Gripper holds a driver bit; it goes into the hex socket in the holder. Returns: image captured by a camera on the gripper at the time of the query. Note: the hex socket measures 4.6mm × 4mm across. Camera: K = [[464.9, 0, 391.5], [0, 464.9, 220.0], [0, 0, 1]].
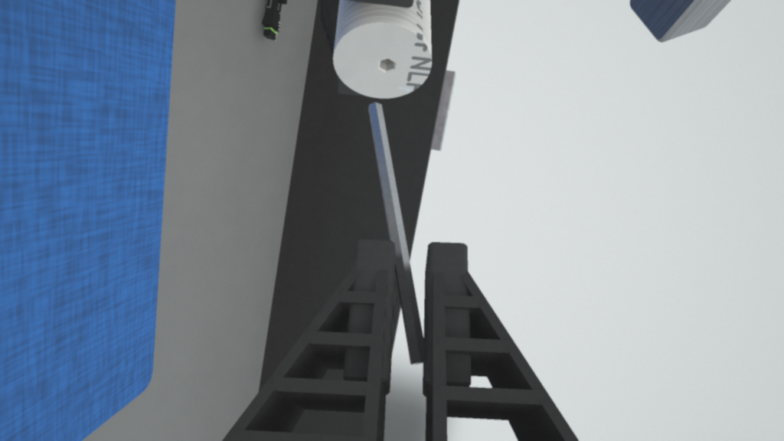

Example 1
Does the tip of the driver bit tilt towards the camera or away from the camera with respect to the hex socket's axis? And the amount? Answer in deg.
3.5 deg towards
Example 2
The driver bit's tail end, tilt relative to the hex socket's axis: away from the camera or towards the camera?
away
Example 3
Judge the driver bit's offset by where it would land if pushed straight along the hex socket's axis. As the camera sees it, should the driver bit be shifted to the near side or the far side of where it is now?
the near side
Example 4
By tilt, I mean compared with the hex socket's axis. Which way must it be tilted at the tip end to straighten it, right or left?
right
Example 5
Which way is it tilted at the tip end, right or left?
left
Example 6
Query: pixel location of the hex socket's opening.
[387, 65]
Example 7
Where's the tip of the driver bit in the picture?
[374, 106]
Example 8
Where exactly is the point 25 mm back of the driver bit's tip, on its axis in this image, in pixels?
[388, 186]
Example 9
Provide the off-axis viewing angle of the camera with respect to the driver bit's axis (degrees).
52.5
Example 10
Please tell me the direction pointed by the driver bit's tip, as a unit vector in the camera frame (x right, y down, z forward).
[-0.15, -0.90, 0.40]
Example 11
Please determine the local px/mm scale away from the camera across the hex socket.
2.8
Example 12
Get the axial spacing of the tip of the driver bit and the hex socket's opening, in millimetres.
10.7
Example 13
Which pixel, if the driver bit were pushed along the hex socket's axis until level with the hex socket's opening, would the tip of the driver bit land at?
[376, 77]
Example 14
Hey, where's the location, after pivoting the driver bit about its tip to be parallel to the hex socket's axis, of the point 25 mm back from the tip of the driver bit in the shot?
[371, 184]
